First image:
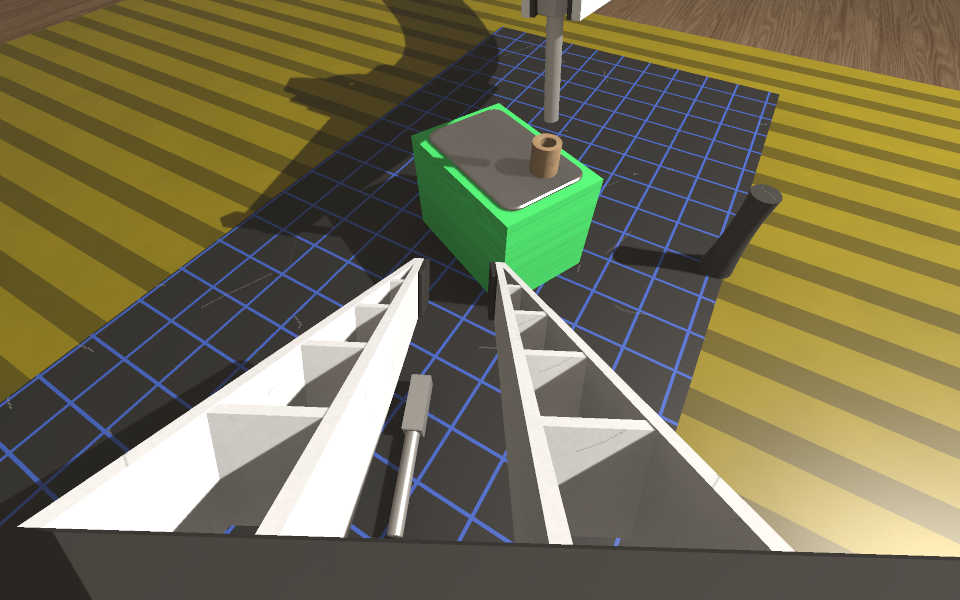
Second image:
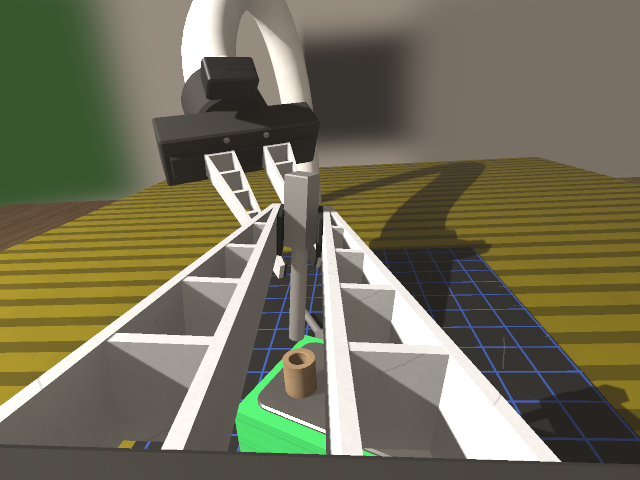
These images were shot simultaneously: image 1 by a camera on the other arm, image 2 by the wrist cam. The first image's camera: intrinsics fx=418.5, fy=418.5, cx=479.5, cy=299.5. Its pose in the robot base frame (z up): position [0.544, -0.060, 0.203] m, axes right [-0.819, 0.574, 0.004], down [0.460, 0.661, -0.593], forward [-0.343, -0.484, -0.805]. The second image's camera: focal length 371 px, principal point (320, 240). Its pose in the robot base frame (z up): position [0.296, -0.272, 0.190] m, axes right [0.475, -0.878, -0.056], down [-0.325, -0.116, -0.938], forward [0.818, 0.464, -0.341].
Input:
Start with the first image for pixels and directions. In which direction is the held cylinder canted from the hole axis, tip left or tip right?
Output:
Right
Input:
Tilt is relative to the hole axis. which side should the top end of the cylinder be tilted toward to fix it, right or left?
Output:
right
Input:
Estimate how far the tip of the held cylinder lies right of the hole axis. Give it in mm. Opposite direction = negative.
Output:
0.1
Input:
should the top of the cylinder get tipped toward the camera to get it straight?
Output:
yes
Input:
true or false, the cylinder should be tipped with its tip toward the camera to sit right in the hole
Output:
false
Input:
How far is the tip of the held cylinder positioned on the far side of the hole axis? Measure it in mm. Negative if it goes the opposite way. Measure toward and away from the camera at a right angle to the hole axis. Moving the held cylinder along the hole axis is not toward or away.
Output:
0.4
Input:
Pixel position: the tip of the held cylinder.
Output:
(551, 119)
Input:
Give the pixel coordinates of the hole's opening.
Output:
(547, 142)
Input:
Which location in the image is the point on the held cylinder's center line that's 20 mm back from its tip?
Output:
(552, 75)
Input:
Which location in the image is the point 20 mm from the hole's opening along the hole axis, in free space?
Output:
(553, 102)
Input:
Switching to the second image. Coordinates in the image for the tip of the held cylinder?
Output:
(296, 337)
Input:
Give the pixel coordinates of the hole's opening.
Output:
(298, 358)
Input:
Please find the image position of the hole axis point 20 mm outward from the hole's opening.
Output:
(295, 319)
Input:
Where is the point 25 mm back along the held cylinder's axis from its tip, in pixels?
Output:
(298, 286)
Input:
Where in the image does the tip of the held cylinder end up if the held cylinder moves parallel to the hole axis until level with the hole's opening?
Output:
(298, 358)
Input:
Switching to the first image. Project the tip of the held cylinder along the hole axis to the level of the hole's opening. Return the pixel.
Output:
(547, 141)
